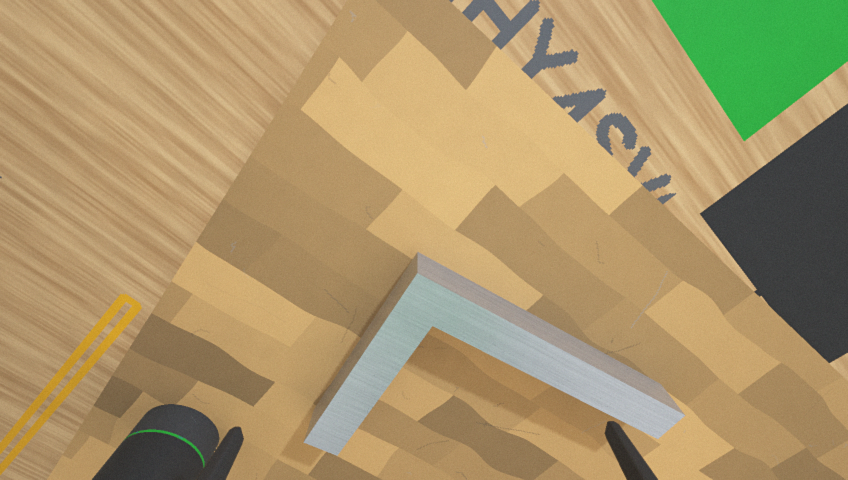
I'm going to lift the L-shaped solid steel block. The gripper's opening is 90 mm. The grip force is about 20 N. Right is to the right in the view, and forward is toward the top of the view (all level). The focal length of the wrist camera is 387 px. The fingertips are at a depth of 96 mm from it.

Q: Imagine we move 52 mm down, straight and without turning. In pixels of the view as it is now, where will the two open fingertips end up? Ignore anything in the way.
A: (301, 314) and (544, 310)

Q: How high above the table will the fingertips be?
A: 23 mm

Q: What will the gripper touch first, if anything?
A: Nothing

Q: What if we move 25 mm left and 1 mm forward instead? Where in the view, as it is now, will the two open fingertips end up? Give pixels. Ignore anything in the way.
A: (140, 431) and (506, 426)
